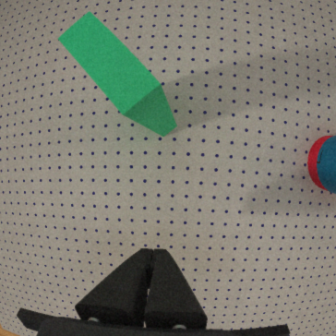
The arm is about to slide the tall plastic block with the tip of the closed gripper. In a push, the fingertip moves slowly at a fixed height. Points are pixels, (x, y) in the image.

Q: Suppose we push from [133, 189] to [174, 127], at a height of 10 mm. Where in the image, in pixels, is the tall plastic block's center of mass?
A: [140, 96]

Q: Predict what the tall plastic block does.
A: It slides, and turns counterclockwise by about 35° (seen from above).
